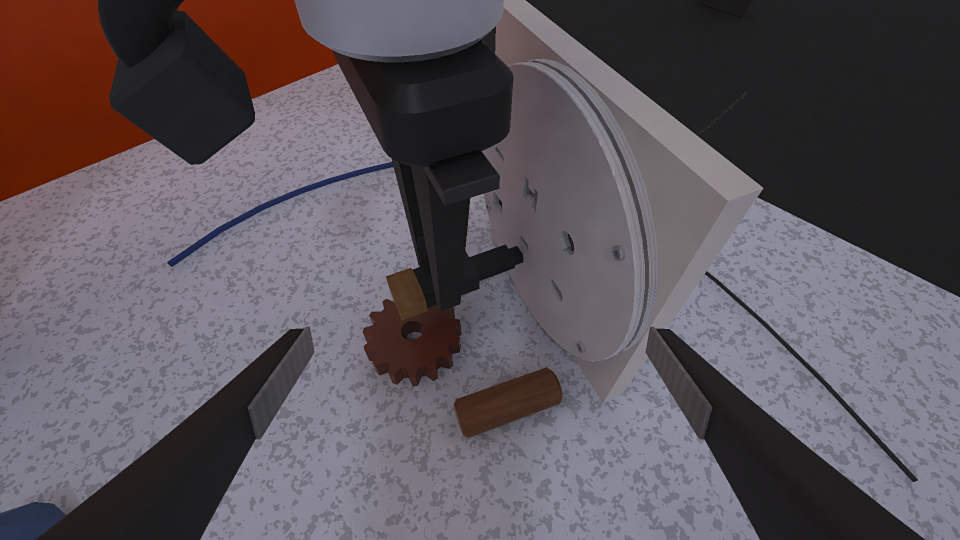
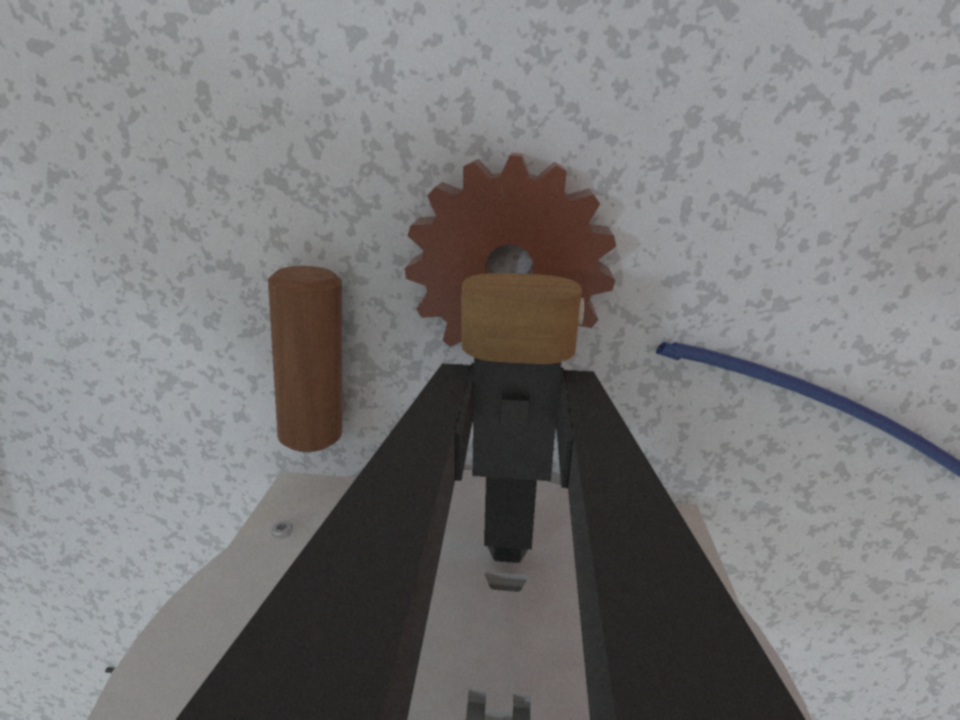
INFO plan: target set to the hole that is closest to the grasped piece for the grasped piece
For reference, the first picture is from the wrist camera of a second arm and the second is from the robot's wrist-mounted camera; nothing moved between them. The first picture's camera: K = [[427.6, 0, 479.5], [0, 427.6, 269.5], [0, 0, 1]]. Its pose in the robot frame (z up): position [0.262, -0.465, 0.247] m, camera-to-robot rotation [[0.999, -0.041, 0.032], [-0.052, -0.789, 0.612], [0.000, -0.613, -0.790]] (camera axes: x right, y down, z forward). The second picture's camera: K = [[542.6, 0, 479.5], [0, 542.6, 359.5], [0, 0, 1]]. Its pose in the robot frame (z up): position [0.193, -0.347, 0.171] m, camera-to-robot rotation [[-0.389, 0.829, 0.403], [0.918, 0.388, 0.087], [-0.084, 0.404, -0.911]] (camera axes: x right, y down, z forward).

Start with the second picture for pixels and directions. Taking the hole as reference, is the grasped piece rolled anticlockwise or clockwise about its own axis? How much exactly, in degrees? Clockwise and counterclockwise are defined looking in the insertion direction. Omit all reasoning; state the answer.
0°
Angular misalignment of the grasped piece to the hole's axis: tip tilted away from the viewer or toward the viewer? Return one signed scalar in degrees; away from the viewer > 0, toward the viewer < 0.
0
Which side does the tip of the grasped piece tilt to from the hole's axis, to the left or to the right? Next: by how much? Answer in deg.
Right, 1°
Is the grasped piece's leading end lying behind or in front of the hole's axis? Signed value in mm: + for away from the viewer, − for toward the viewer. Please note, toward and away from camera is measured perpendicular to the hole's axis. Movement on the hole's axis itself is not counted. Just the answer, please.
7
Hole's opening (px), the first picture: (524, 243)
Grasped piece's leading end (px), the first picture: (519, 252)
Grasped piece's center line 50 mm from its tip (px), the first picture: (438, 282)
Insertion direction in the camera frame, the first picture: [0.91, -0.32, 0.25]
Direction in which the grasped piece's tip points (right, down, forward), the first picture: [0.91, -0.33, 0.26]
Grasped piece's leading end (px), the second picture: (507, 555)
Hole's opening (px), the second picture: (505, 582)
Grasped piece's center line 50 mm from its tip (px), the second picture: (515, 390)
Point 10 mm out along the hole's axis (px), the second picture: (507, 552)
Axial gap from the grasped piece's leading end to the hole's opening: 2 mm
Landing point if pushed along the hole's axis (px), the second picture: (506, 561)
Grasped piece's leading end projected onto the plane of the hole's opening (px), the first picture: (523, 251)
